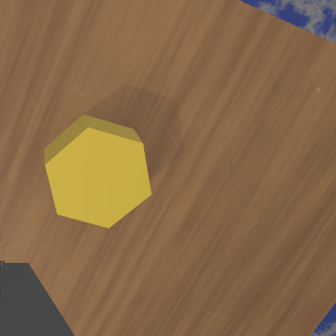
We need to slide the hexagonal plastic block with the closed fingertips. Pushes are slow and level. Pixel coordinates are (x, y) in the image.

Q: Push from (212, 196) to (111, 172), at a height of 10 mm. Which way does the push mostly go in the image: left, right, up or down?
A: left

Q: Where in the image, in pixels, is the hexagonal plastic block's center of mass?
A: (95, 170)

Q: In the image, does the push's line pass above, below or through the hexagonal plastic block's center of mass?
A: Through it

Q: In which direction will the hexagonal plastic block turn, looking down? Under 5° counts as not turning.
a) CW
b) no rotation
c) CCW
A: b
